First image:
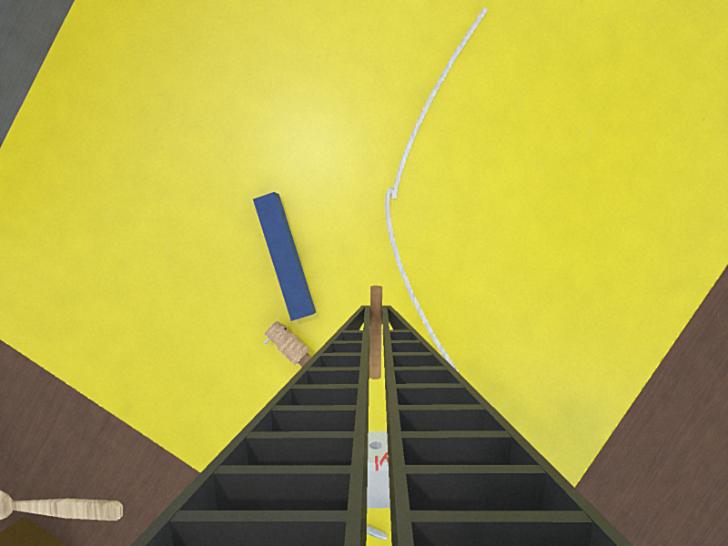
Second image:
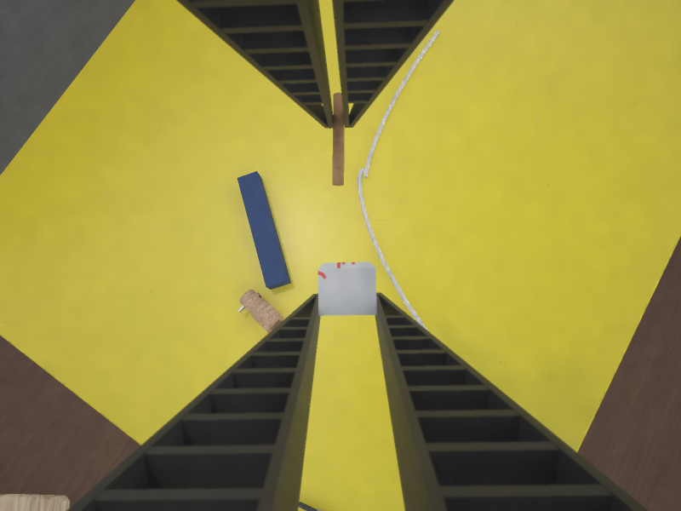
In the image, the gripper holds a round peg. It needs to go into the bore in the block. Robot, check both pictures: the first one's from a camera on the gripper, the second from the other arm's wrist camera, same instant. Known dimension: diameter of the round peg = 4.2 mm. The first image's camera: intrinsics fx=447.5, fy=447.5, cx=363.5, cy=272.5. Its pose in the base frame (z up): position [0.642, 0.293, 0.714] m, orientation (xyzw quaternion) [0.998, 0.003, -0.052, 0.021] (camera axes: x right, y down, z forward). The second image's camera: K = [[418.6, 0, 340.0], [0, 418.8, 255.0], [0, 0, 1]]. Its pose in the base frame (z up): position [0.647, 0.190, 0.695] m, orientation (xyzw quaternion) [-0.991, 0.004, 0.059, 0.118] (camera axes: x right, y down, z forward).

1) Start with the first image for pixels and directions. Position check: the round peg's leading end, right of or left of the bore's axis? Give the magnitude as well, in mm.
Right, 0.1 mm
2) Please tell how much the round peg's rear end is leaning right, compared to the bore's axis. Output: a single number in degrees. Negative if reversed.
1.5
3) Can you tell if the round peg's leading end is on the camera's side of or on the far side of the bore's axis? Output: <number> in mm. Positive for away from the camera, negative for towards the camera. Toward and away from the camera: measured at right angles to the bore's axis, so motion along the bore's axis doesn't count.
-0.3
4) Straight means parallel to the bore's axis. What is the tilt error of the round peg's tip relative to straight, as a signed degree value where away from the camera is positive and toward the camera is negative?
-2.8°
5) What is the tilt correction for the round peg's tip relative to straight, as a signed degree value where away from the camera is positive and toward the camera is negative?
+2.8°
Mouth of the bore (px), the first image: (375, 444)
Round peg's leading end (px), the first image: (375, 376)
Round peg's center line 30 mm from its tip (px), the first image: (376, 294)
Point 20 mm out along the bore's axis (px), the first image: (375, 396)
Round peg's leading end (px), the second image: (338, 184)
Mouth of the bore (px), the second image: (339, 262)
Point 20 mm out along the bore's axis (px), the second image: (338, 206)
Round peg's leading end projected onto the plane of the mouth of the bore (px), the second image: (339, 262)
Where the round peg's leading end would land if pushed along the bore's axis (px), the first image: (376, 445)
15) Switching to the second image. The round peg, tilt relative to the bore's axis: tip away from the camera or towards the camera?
Towards
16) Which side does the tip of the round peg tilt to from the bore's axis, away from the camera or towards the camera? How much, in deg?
Towards, 2.7°
